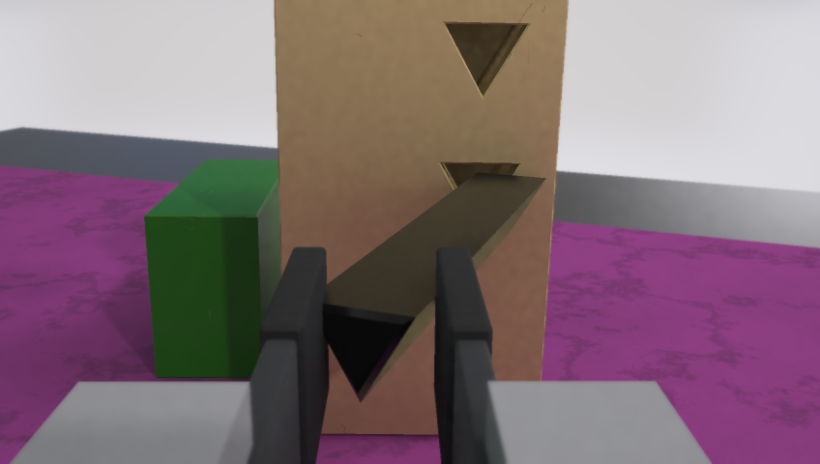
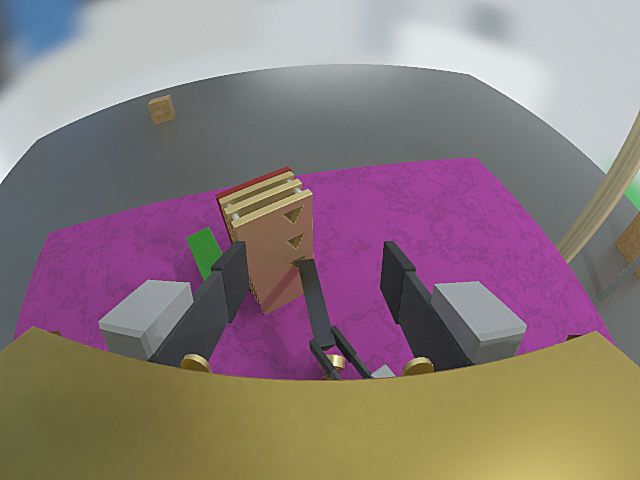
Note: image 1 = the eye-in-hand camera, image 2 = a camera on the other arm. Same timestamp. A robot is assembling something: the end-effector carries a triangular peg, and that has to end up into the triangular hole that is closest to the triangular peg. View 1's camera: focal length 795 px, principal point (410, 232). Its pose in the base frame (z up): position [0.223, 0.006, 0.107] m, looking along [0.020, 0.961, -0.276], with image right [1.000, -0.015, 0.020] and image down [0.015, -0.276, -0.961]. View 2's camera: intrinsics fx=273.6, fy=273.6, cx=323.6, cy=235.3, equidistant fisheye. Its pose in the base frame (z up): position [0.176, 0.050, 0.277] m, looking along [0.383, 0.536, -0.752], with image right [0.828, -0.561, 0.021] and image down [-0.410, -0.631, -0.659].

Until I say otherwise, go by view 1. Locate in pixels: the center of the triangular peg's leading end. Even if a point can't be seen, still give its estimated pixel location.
(511, 194)
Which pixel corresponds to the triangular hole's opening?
(479, 186)
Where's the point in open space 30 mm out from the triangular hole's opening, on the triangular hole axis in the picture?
(494, 220)
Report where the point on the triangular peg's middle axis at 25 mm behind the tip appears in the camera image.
(482, 222)
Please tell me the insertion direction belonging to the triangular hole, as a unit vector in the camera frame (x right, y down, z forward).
[-0.02, -0.28, 0.96]
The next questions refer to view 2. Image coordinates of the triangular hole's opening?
(297, 262)
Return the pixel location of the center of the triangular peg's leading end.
(305, 261)
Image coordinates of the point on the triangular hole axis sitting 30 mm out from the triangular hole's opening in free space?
(314, 285)
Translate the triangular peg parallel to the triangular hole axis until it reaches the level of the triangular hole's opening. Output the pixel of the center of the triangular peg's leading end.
(304, 260)
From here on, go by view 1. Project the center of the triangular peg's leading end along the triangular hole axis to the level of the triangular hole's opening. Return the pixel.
(510, 191)
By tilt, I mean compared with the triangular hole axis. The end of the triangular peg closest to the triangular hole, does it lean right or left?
It leans right.
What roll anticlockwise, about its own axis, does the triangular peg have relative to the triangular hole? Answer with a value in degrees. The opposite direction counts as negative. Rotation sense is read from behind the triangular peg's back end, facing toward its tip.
0.7
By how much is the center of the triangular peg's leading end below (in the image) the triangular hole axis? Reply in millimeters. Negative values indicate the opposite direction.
1.2
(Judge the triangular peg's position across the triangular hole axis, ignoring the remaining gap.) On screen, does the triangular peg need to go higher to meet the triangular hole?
Yes
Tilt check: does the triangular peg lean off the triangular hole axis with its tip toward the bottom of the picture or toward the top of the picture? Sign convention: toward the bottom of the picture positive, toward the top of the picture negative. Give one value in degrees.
-0.7
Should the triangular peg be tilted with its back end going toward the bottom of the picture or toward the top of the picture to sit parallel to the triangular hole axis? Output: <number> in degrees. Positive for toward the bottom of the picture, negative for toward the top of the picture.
-0.7
